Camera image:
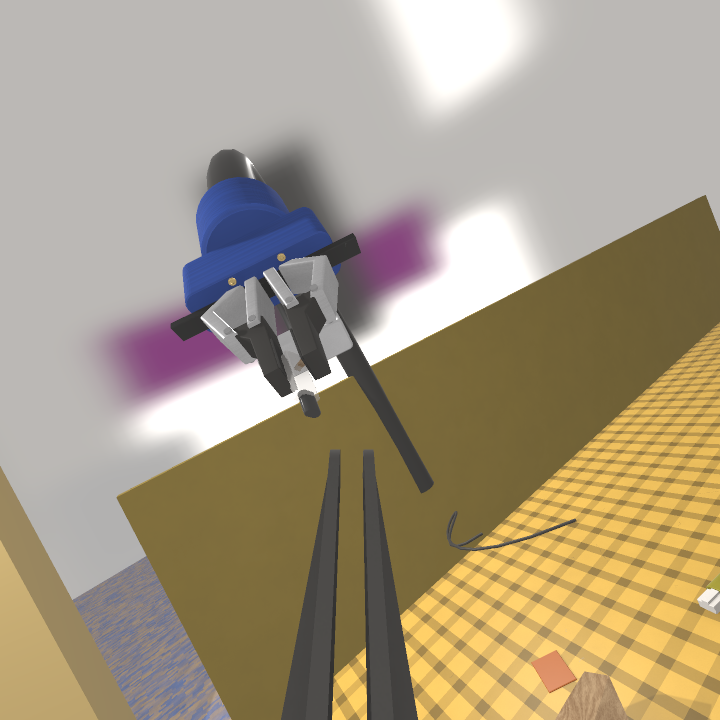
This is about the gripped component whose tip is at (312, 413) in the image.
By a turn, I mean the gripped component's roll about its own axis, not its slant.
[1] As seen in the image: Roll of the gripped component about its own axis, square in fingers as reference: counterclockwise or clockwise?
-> counterclockwise
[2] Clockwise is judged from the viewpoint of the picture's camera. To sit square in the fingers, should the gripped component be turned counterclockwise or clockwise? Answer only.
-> clockwise
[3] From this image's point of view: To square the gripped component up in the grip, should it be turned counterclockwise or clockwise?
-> clockwise
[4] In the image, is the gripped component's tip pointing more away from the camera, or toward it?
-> toward
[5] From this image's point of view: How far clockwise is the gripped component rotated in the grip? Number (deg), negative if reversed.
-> -31.0
